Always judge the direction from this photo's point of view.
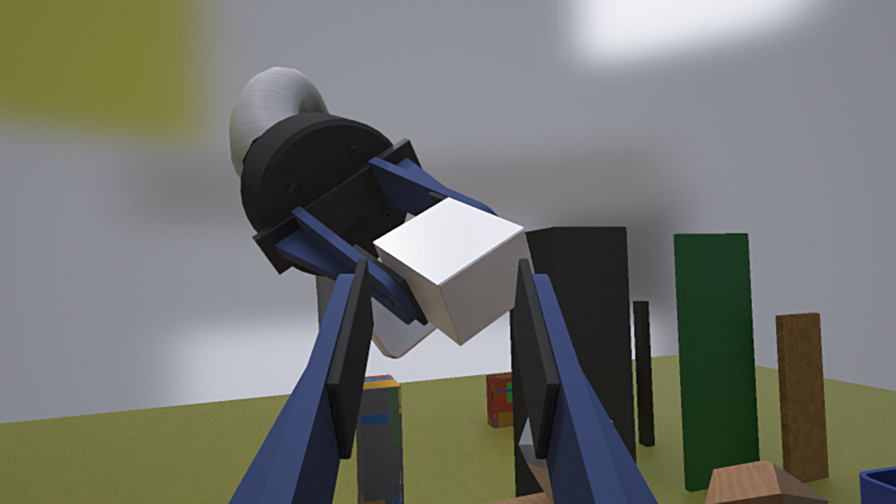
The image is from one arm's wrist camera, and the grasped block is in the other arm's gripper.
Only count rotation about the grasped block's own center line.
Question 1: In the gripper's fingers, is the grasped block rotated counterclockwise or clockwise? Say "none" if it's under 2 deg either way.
Clockwise

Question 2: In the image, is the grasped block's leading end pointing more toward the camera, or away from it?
Toward

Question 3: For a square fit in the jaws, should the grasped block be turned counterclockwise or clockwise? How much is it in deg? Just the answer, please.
5 deg counterclockwise
